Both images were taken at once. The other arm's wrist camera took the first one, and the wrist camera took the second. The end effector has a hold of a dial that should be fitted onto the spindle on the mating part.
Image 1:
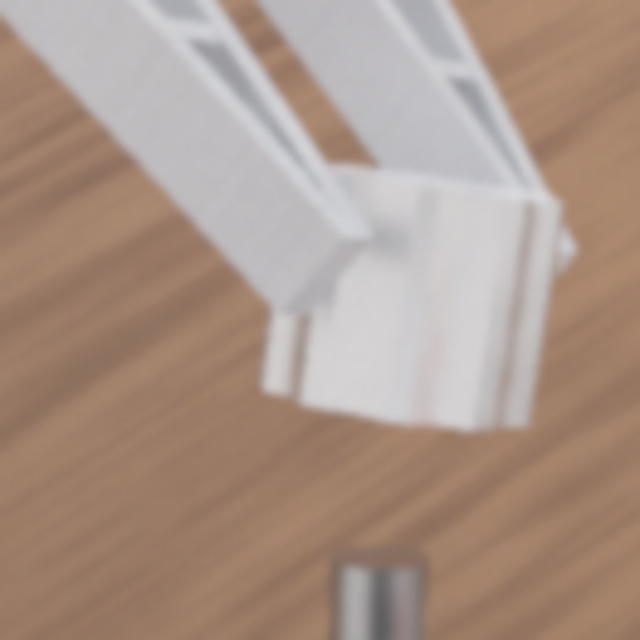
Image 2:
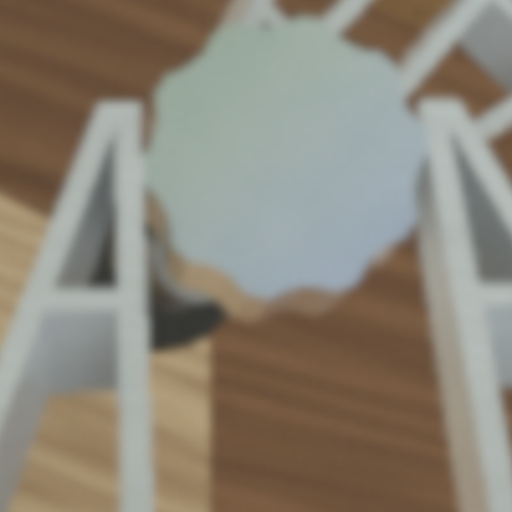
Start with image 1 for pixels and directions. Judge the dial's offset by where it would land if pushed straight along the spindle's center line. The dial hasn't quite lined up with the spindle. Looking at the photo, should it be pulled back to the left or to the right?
It should be pulled back to the left.
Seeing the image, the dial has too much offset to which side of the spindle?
The right
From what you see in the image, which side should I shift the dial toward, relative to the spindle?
The left
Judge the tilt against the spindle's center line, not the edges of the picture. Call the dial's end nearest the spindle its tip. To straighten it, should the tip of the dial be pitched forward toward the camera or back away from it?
The tip should be pitched back away from the camera.
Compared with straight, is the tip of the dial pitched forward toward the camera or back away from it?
The tip is pitched forward toward the camera.
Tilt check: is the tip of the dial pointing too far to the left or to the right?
left
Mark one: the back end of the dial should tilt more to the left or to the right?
left
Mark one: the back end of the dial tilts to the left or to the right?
right
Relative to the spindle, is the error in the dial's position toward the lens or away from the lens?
Toward the lens
